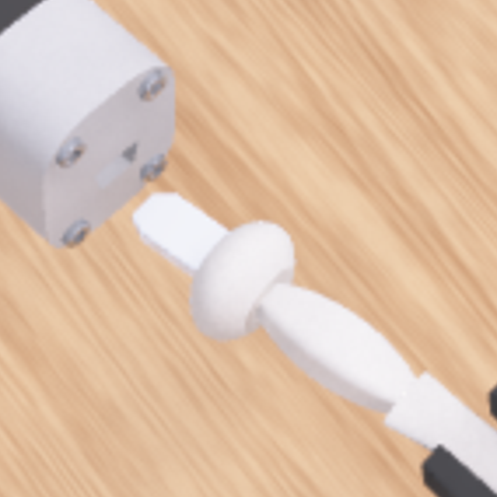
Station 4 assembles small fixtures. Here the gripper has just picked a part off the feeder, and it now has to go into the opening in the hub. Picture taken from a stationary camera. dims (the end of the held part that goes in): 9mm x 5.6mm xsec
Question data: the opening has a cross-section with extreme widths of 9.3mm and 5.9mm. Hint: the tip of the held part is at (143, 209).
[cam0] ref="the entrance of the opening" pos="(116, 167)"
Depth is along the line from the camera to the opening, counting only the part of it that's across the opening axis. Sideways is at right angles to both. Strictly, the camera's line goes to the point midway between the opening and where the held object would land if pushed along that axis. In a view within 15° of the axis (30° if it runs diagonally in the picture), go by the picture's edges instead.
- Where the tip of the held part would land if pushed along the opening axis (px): (107, 178)
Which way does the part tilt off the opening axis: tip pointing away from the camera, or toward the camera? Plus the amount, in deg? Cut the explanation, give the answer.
Toward, 2°
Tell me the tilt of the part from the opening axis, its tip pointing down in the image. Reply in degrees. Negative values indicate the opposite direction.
6
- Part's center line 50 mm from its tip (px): (393, 389)
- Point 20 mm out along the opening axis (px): (205, 245)
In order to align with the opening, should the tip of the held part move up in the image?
Yes
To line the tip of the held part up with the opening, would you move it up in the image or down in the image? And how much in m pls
Up, 0.0023 m
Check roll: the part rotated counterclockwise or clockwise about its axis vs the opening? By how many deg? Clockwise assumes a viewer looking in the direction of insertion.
Unclear from this view: somewhere between 19° clockwise and 11° counterclockwise. A closer look or another angle would help.
